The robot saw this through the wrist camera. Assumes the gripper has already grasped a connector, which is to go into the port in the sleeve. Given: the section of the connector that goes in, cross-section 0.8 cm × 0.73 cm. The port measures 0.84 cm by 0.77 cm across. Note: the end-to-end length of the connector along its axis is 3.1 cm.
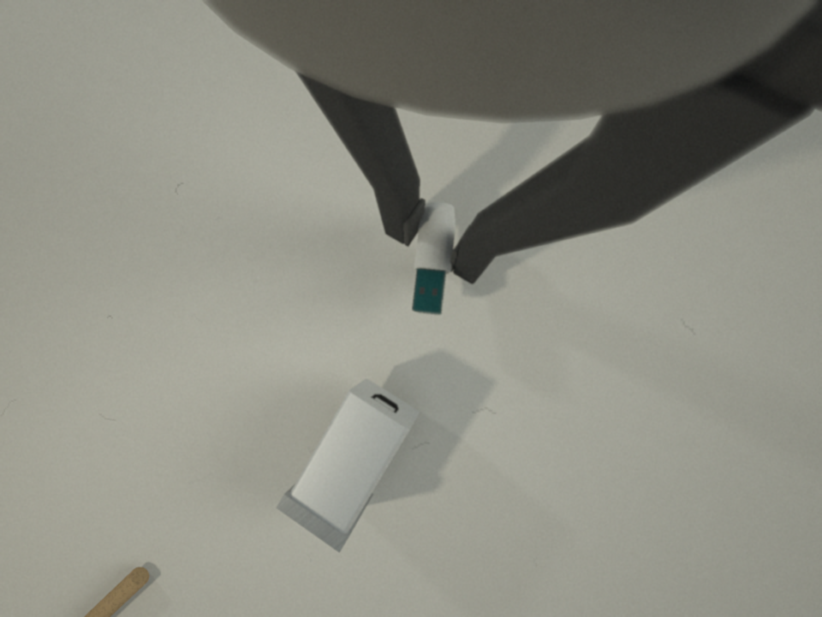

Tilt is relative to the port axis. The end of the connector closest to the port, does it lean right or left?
It leans right.
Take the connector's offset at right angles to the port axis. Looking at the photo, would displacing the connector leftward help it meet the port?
No
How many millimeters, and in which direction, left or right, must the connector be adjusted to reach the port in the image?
2.8 mm, right
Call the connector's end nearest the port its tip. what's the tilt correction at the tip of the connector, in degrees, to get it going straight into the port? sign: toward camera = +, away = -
-10°
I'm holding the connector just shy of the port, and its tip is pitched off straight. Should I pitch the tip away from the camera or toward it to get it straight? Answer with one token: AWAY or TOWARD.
AWAY
